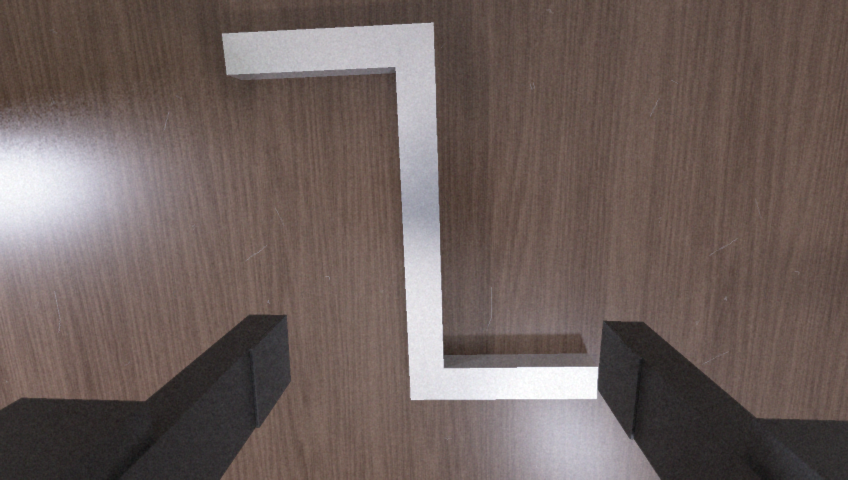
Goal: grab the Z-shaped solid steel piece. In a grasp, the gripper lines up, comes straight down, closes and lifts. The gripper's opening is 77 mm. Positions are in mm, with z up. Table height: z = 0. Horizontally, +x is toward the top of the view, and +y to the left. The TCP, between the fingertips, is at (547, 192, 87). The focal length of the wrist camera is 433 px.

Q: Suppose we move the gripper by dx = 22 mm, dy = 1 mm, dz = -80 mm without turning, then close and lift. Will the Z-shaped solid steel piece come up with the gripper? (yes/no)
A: yes
